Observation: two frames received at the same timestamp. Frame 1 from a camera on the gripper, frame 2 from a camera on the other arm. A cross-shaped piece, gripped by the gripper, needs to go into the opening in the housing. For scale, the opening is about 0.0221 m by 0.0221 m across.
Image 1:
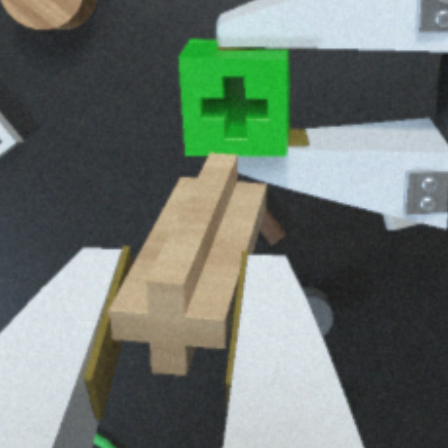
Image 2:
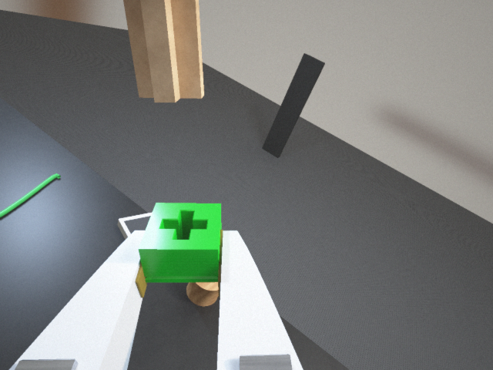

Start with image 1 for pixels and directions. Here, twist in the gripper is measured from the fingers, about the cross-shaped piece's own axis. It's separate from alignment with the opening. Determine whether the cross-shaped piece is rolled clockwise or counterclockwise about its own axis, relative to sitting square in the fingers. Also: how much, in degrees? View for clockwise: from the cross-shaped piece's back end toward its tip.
0°
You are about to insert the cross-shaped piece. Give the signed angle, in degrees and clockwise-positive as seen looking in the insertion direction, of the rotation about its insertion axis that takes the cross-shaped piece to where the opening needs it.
-3°
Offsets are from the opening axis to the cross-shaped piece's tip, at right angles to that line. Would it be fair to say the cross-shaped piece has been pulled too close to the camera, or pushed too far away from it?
pulled
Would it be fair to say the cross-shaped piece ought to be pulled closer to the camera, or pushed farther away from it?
pushed
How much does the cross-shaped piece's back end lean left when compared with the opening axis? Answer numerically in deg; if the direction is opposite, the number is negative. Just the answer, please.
+4
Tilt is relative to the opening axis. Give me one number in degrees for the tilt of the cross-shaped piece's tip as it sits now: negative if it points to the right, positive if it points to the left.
-4°
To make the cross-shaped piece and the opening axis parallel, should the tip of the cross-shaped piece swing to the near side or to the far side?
Far side
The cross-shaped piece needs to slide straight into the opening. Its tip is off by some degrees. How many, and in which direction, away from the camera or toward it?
3 degrees, toward the camera.
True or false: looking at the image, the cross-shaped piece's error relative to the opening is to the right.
True
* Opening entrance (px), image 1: (234, 108)
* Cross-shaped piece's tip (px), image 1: (223, 192)
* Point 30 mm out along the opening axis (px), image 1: (223, 144)
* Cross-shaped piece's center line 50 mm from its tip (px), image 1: (172, 317)
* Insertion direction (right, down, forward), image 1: [-0.04, -0.41, 0.91]
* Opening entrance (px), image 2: (184, 223)
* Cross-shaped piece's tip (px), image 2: (172, 96)
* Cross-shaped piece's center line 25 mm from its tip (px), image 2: (163, 14)
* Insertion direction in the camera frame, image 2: [-0.05, 0.84, 0.55]
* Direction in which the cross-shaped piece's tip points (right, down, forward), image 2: [-0.01, 0.88, 0.48]
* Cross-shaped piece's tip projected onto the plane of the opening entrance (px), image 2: (185, 229)
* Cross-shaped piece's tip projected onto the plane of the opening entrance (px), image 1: (246, 106)
